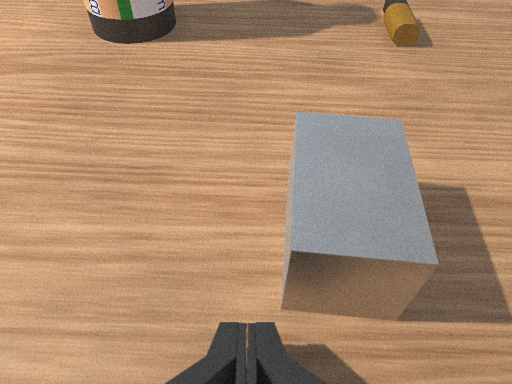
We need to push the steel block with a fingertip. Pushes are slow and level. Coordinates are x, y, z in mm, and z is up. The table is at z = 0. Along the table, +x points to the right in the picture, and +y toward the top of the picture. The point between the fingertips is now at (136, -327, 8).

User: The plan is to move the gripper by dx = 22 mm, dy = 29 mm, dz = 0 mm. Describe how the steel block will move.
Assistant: It slides along with almost no turn.

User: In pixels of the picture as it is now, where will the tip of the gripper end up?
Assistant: (314, 263)

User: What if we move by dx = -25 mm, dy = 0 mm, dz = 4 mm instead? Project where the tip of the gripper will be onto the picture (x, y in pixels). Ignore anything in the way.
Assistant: (152, 348)

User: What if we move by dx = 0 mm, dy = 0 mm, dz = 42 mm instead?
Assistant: (247, 280)
